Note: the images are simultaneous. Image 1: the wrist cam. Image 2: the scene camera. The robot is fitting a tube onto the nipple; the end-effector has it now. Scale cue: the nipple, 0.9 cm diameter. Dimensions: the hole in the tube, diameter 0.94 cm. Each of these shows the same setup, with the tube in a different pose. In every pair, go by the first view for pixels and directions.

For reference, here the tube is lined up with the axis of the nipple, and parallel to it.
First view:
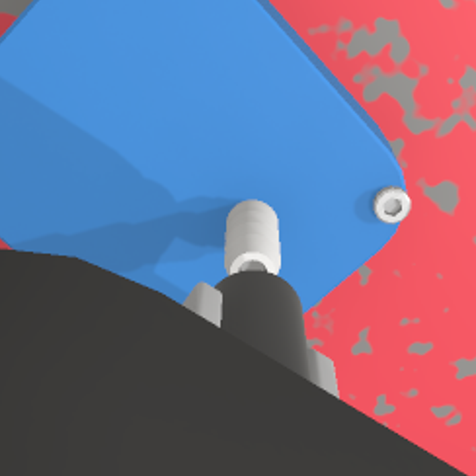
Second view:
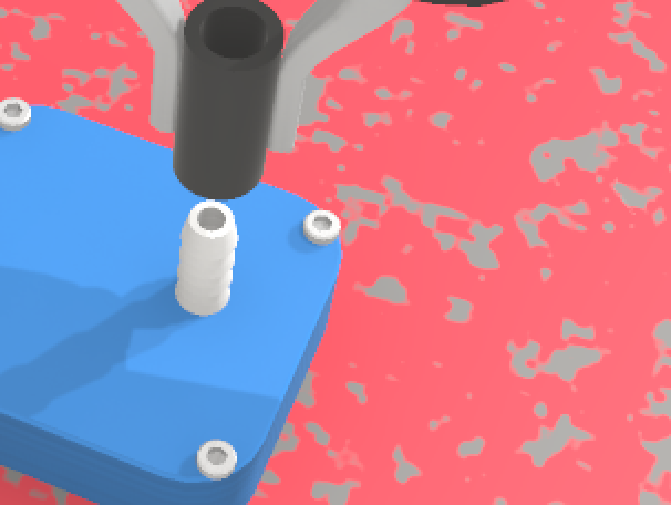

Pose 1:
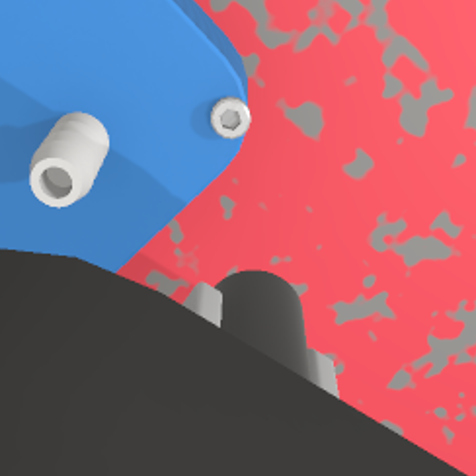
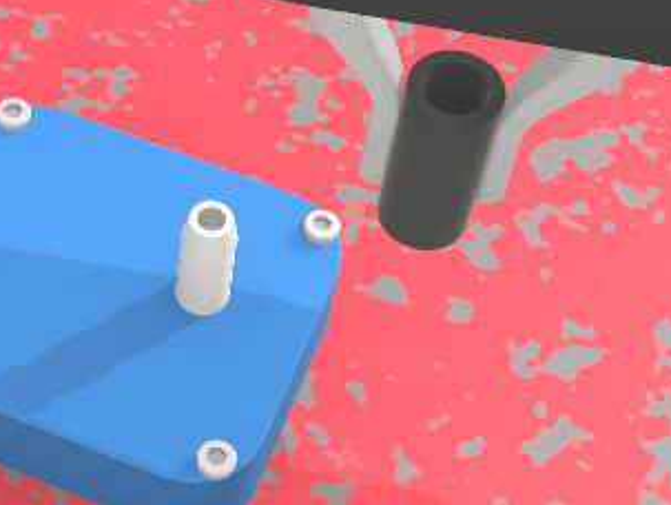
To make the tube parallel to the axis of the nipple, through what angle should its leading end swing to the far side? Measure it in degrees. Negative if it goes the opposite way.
0
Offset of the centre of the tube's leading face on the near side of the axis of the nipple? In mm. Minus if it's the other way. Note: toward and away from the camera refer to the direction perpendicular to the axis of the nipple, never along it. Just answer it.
-8

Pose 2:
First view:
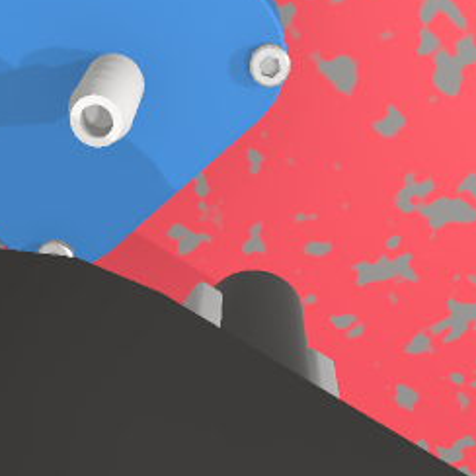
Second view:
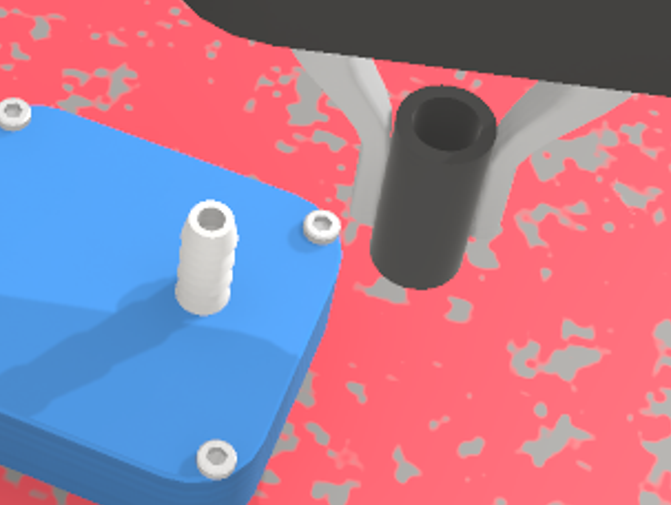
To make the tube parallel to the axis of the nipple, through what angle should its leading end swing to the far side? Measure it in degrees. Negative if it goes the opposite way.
-1
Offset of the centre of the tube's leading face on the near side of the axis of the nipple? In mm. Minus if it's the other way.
-19
